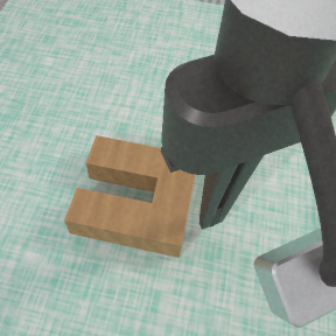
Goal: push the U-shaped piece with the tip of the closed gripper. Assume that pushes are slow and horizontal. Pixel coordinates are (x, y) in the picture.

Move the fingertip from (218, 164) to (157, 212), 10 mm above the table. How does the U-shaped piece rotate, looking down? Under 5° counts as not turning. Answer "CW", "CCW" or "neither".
CW
